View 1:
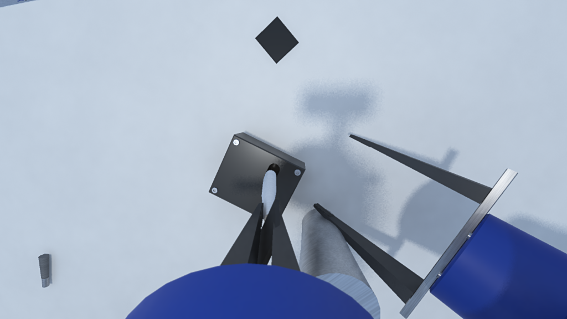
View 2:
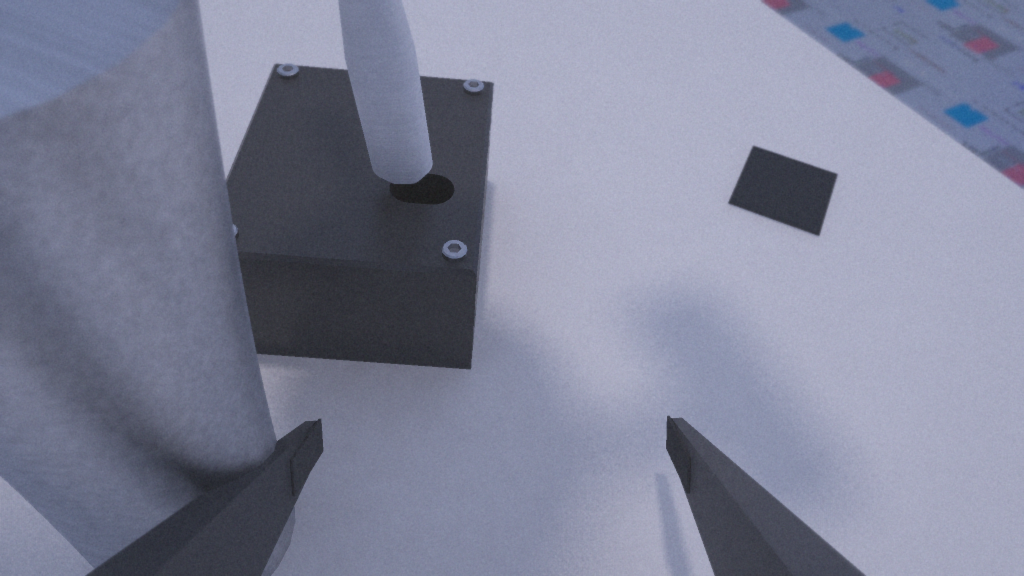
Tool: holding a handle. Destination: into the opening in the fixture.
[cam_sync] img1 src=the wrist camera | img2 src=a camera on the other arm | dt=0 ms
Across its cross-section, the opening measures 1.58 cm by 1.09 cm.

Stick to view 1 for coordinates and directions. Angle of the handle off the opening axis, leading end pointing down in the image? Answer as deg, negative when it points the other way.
-8
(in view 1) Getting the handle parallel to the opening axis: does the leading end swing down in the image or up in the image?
Down
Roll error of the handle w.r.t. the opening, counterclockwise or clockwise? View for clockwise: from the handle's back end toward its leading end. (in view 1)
Counterclockwise
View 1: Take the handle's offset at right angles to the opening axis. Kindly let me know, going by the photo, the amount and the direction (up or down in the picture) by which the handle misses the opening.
Down, 3.5 mm
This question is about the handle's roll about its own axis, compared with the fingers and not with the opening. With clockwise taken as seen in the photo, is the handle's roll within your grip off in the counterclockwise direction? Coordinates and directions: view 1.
No
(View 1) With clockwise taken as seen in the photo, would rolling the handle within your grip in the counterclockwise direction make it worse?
No
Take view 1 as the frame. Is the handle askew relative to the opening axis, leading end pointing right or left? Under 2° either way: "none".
Left
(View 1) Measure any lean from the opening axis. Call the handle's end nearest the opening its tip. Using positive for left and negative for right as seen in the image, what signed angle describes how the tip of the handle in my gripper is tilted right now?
6°
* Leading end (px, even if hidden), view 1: (269, 175)
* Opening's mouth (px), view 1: (272, 171)
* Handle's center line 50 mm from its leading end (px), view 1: (268, 200)
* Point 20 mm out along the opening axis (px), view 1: (270, 176)
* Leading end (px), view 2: (404, 174)
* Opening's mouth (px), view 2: (422, 188)
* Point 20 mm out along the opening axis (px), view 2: (420, 121)
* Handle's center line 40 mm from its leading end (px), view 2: (378, 43)
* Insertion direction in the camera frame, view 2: [-0.07, 0.65, 0.76]
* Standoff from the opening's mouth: 3.1 mm
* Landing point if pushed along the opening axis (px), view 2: (405, 184)
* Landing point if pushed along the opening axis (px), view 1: (270, 175)
